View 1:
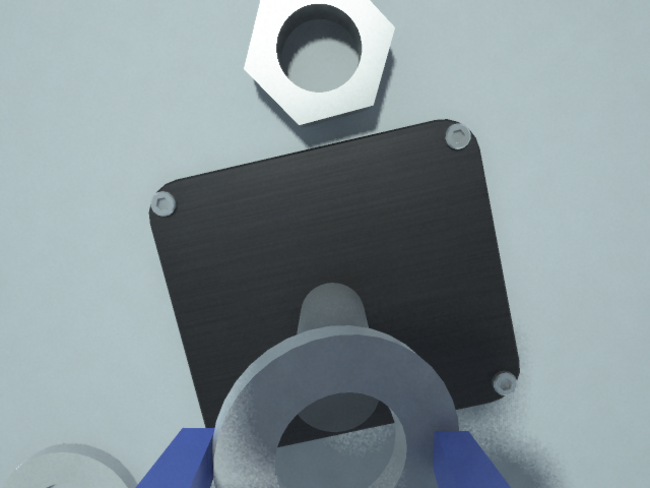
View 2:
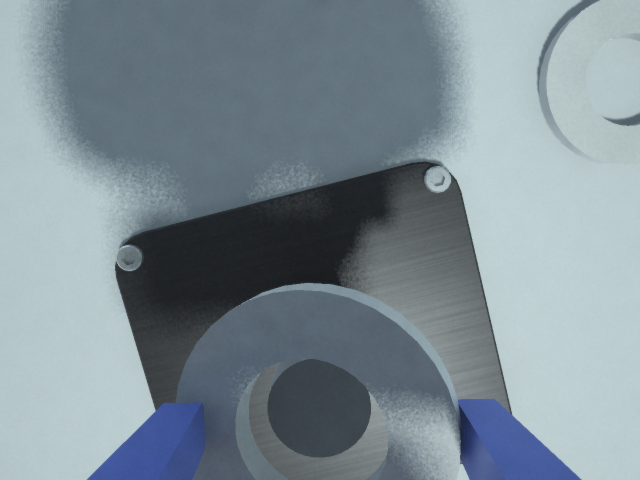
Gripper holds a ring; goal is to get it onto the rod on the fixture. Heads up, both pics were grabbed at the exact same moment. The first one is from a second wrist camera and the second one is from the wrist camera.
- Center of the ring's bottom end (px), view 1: (334, 442)
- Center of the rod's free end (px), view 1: (334, 388)
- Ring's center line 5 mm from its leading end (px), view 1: (341, 456)
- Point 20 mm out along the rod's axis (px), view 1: (335, 437)
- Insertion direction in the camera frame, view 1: [0.01, -0.15, 0.99]
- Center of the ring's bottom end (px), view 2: (318, 419)
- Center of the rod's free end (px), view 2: (319, 408)
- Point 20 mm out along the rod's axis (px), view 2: (317, 465)
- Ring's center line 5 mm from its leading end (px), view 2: (309, 434)
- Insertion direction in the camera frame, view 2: [0.01, -0.11, 0.99]
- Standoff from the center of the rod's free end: 13.8 mm
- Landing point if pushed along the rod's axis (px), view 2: (319, 386)
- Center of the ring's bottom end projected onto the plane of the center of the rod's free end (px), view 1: (333, 407)
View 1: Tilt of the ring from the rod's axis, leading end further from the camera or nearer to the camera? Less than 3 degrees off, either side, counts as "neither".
neither
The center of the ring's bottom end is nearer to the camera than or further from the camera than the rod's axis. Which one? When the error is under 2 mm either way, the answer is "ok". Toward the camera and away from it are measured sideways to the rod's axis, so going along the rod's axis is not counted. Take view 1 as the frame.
Further
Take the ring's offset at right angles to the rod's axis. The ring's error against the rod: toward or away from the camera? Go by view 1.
Away
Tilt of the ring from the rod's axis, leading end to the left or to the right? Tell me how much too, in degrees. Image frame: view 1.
Left, 14 degrees
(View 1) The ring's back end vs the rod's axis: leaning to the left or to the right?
Right
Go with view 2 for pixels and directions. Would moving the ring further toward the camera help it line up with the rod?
No
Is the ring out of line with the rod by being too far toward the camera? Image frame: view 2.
Yes
